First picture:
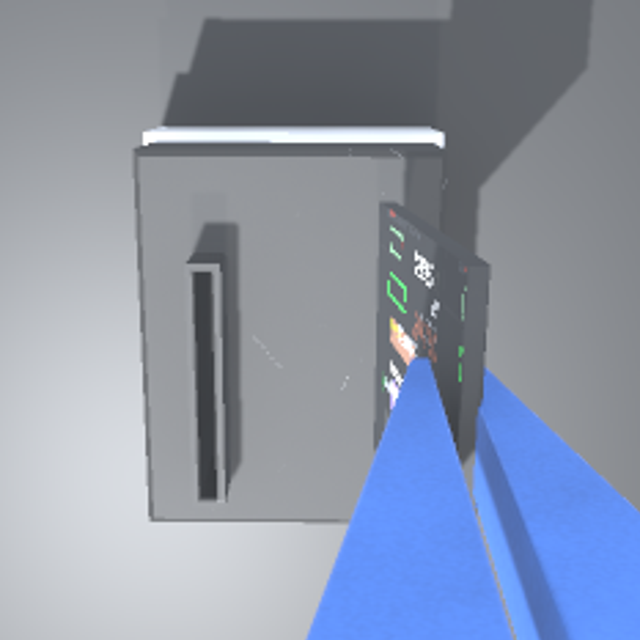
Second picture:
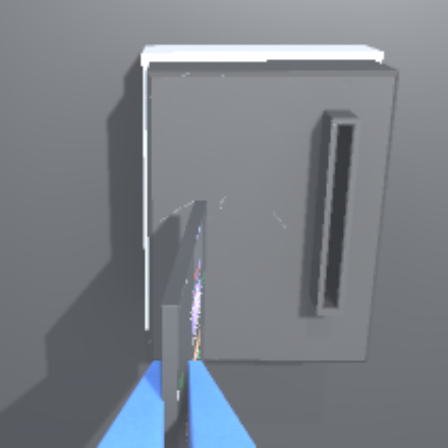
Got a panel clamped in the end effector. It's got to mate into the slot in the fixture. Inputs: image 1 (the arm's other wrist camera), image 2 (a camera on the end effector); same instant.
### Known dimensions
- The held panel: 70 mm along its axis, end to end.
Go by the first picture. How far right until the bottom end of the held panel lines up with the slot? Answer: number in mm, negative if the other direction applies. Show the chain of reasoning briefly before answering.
Leading end at (384, 328), slot at (205, 389)
Gap along the axis ≈ 11.0 mm
Pushed straight in, it lands at (380, 316)
Its miss has a component of 175.5 px right
Scale that way ≈ 4.9 px/mm
Offset = 175.5 / 4.9 = 35.8 mm
=> -35.8

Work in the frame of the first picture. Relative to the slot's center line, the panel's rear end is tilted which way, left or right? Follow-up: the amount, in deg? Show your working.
Leading end at (384, 328)
50 mm back along its center line: (437, 405)
If it were straight, that would be at (404, 405)
The difference has a component of 33.2 px right
At about 6.84 px/mm, that's 33.2 / 6.84 = 4.9 mm
Its rear end leans asin(4.9 / 50) = 6° that way, so its leading end points left
=> 6° right

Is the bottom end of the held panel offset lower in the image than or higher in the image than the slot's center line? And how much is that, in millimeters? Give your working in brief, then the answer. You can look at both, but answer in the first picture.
Leading end at (384, 328), slot at (205, 389)
Gap along the axis ≈ 11.0 mm
Pushed straight in, it lands at (380, 316)
Its miss has a component of 73.7 px up in the image
Scale that way ≈ 4.76 px/mm
Offset = 73.7 / 4.76 = 15.5 mm
=> 15.5 mm higher

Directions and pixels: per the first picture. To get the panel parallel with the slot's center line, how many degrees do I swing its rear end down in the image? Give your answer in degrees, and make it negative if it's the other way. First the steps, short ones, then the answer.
Leading end at (384, 328)
50 mm back along its center line: (437, 405)
If it were straight, that would be at (404, 405)
The difference has a component of 1.1 px down in the image
At about 6.54 px/mm, that's 1.1 / 6.54 = 0.2 mm
Its rear end leans asin(0.2 / 50) = 0° that way
=> 0
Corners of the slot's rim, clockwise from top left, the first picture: (193, 272), (211, 272), (216, 499), (199, 499)
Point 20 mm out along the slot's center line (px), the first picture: (194, 419)
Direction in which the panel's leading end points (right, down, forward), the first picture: [-0.09, -0.30, 0.95]
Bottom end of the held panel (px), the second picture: (199, 293)
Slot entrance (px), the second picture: (337, 221)
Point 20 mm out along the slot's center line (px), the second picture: (353, 245)
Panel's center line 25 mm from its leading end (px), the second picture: (190, 331)
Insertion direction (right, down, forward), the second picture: [0.03, -0.40, 0.92]
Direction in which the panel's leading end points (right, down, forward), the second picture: [0.13, -0.39, 0.91]
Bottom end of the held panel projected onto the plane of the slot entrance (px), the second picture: (198, 278)
